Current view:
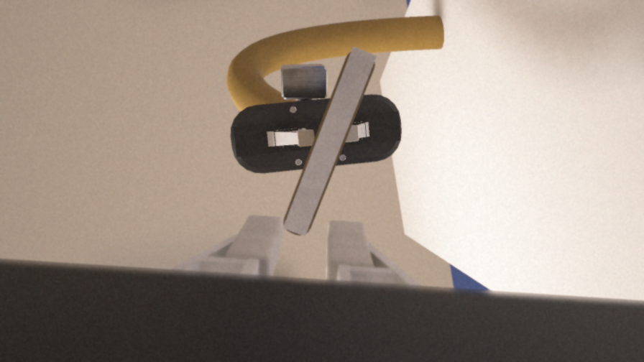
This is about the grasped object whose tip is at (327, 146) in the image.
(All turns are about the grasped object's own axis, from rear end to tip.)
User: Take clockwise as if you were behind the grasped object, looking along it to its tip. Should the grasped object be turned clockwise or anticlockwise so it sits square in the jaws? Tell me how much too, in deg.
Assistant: 26.6° clockwise
